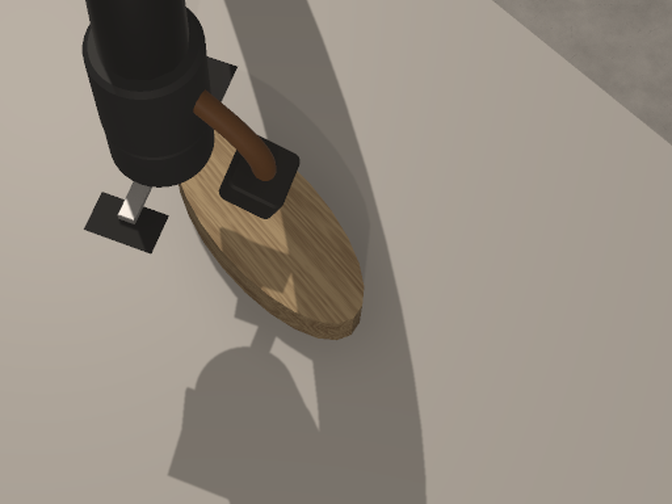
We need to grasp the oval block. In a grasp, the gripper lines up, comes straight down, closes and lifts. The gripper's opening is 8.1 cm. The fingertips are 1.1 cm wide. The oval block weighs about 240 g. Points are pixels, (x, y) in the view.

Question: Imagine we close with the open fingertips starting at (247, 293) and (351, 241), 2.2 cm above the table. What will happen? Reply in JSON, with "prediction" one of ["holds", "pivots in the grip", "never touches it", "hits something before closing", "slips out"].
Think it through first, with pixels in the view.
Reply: Way in: clear.
The fingers overlap it by 1.3 cm from their tips.
Width at the pads: 7.4 cm
Once gripped, the pads press on it about 10° from head-on.
Weight: about 240 g
Center of mass: (266, 226), 4.0 cm horizontally from the middle of where it's gripped
The pads can hold that.
Answer: {"prediction": "holds"}
